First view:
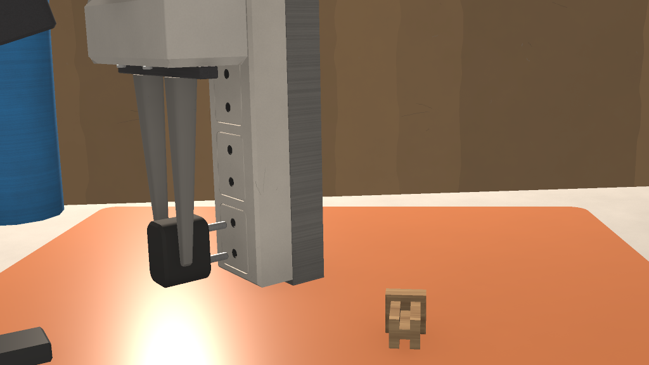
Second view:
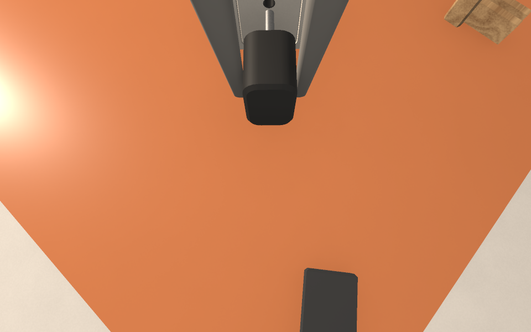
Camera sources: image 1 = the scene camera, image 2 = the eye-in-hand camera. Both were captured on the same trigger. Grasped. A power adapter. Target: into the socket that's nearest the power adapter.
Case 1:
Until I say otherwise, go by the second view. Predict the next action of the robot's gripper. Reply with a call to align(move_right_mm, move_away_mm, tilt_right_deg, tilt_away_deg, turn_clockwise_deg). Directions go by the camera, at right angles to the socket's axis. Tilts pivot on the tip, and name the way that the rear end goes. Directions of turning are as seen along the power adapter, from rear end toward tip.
align(-0.1, -0.1, 0, 0, 0)
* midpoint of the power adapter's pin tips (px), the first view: (226, 240)
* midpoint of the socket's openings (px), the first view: (233, 238)
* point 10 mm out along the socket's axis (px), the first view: (219, 241)
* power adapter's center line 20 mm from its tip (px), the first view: (196, 246)
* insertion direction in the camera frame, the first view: [0.79, -0.14, 0.60]
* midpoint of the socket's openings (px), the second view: (269, 19)
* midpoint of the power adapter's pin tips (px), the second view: (269, 27)
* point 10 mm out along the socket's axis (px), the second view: (269, 35)
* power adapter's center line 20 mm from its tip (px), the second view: (269, 62)
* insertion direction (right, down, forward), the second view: [0.00, -0.96, 0.29]
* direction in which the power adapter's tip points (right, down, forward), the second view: [0.00, -0.96, 0.29]
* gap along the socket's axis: 5 mm
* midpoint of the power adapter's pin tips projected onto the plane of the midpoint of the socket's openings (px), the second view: (269, 19)
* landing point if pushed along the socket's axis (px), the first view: (233, 238)
